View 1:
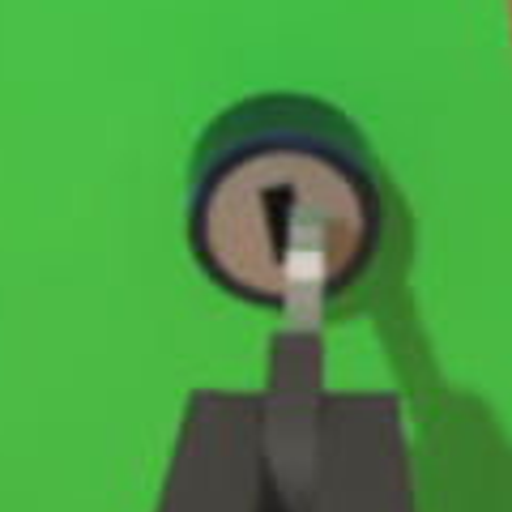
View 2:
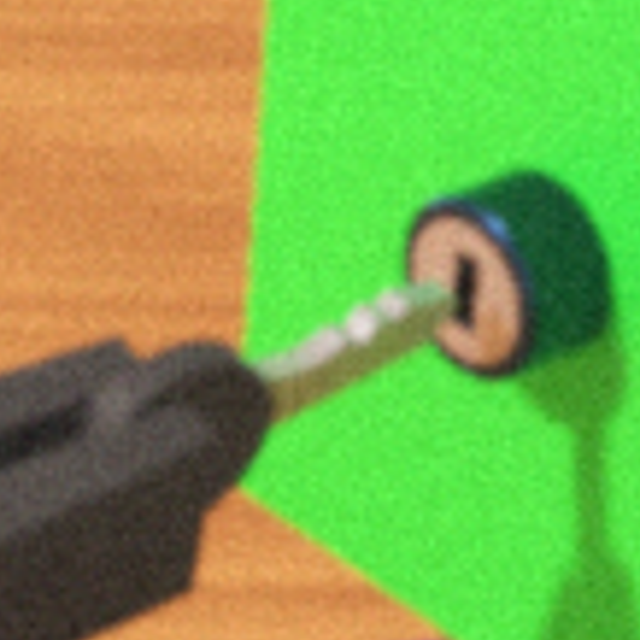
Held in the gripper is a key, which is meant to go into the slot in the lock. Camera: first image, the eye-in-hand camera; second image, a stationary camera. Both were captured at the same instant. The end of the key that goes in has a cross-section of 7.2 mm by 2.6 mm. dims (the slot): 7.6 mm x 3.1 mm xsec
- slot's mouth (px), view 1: (284, 224)
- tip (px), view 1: (308, 215)
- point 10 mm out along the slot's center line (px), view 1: (286, 275)
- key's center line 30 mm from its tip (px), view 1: (295, 477)
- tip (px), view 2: (444, 295)
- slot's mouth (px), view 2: (465, 291)
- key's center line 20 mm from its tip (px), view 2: (253, 396)
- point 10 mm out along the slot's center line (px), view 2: (379, 326)
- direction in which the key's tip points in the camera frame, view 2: [0.86, -0.43, 0.27]
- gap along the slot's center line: 5 mm
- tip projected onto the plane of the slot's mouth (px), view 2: (487, 277)
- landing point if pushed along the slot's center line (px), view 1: (306, 190)
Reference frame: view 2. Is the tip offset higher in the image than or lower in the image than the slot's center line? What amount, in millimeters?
0 mm
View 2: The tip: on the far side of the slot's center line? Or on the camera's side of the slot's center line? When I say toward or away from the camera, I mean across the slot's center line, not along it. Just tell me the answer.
camera's side
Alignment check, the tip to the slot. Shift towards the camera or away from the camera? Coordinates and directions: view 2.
away
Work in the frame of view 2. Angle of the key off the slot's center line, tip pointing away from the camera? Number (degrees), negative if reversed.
-13.3
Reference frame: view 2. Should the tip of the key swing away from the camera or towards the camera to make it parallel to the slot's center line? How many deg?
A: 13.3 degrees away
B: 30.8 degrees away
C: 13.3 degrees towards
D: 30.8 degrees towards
A
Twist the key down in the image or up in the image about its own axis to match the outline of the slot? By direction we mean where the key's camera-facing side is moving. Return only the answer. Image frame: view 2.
up
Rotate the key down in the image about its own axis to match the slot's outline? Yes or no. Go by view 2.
no
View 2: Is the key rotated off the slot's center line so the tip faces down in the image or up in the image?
up
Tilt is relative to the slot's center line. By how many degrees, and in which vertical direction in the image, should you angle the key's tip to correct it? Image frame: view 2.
5.7° down
